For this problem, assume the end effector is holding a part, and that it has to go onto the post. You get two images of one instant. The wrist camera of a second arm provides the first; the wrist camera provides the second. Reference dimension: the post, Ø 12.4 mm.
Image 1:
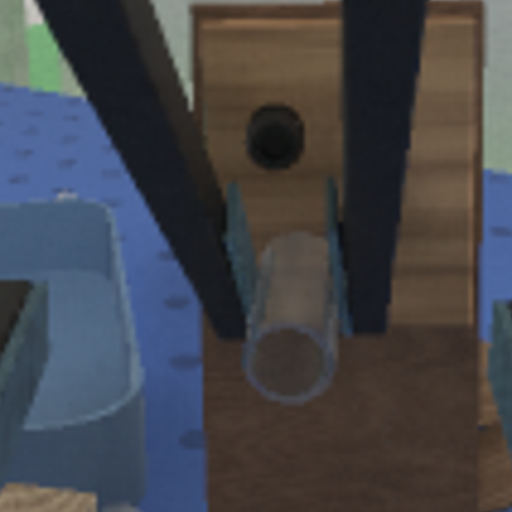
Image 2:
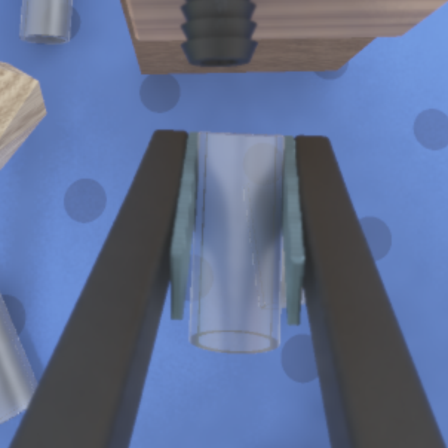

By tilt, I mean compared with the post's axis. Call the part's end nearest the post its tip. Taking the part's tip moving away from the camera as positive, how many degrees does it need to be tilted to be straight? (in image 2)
4.9°

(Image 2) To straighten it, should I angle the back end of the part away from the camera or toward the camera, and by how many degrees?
Toward the camera, 4.9 degrees

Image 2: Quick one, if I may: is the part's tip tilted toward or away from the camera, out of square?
Toward

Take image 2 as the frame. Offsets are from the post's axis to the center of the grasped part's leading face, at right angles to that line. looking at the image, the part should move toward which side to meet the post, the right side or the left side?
the left side

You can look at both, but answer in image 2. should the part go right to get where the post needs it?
no

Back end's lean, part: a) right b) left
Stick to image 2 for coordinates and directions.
b

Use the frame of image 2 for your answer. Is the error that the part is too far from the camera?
Yes

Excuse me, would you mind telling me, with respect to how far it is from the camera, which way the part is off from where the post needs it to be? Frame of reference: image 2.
Too far from the camera
